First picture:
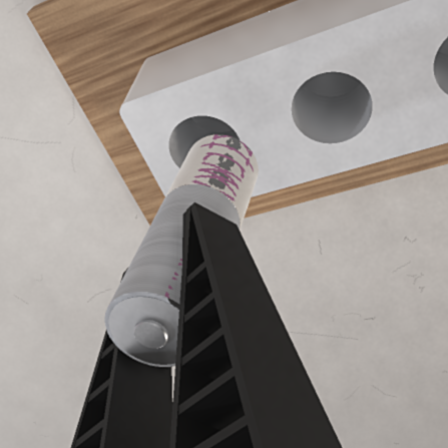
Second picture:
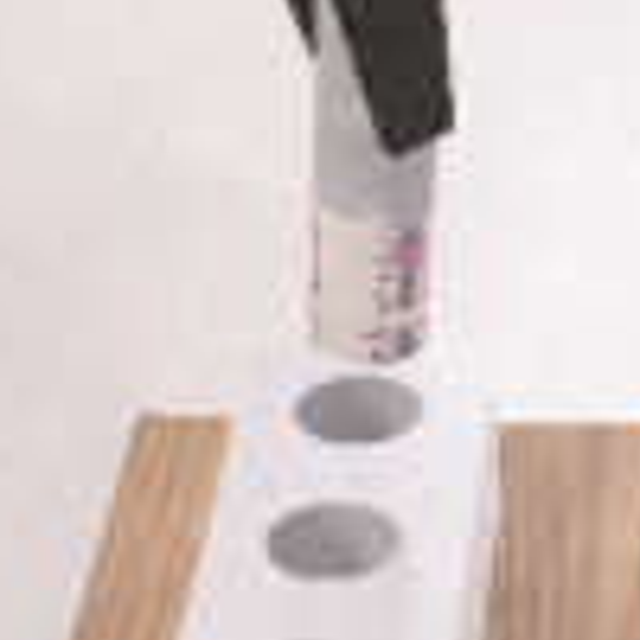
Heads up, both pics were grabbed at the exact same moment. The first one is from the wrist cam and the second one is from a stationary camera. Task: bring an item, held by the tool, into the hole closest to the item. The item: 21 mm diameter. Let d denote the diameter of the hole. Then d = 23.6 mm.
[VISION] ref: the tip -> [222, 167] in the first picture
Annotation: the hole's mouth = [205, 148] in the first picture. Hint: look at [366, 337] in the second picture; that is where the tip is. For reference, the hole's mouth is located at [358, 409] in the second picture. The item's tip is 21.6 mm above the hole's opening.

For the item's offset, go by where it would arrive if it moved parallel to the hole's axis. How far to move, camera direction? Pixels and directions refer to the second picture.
11.0 mm away from the camera.

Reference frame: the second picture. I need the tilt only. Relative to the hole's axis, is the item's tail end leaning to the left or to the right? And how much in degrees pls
Right, 5 degrees

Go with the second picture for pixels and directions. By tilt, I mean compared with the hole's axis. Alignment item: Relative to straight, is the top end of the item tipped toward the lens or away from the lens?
The top end is tipped 3° away from the lens.

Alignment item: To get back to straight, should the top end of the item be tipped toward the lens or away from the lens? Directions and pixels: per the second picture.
The top end should be tipped 3° toward the lens.
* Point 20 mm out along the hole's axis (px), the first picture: [195, 183]
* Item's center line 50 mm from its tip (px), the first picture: [176, 273]
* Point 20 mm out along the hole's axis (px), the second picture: [353, 314]
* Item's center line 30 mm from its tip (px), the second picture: [373, 180]
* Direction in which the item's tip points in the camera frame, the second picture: [-0.03, 0.83, 0.55]
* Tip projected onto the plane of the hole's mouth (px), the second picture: [372, 442]
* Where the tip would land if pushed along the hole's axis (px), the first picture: [231, 129]

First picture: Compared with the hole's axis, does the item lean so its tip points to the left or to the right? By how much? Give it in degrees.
Right, 5 degrees

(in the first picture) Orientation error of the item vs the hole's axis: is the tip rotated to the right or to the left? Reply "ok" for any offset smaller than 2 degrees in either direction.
Right
